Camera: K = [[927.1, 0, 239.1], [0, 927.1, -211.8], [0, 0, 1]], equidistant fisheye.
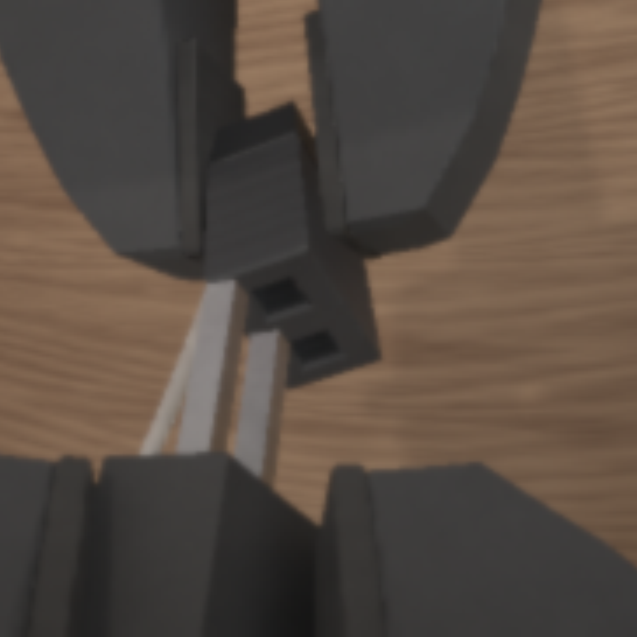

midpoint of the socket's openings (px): (297, 326)
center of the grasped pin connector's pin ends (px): (249, 316)
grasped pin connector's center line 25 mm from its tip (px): (205, 614)
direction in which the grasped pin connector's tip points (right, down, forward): [0.12, -0.44, 0.89]
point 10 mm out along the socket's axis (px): (304, 410)
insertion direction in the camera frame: [-0.01, -0.24, 0.97]
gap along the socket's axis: 7 mm
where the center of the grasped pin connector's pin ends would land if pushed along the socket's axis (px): (248, 258)
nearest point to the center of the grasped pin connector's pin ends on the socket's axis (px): (302, 383)
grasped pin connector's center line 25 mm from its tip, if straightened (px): (255, 591)
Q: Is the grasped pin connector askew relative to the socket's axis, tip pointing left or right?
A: right
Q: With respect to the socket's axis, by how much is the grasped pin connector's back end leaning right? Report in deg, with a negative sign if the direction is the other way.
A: -8
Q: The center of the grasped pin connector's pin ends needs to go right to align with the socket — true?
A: yes
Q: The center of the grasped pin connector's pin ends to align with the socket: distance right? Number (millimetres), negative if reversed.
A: +4
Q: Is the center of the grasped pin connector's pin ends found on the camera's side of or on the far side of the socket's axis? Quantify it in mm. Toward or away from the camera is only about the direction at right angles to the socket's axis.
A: camera's side, 9 mm
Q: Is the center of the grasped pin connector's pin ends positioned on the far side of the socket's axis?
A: no
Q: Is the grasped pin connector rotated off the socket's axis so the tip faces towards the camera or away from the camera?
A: towards
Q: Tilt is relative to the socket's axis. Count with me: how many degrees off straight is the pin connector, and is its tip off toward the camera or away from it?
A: 12 degrees, toward the camera.
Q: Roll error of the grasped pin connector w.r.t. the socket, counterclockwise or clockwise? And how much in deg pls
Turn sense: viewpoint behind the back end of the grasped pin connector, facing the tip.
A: clockwise, 1°
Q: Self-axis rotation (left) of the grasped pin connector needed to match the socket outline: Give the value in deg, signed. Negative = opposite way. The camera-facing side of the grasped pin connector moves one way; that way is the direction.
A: +1
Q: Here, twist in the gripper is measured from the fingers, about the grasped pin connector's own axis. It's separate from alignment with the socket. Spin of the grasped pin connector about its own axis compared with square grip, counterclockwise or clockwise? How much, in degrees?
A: counterclockwise, 27°
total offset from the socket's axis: 10 mm
